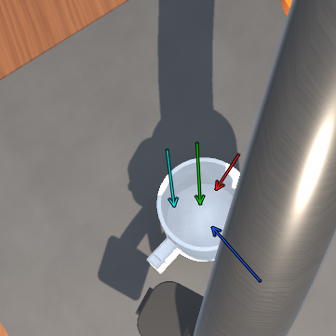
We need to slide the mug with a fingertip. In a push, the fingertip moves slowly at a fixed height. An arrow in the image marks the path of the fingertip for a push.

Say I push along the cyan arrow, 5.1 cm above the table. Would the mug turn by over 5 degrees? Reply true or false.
true

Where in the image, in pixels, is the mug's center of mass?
(200, 218)

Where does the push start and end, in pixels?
From (167, 150) to (174, 206)
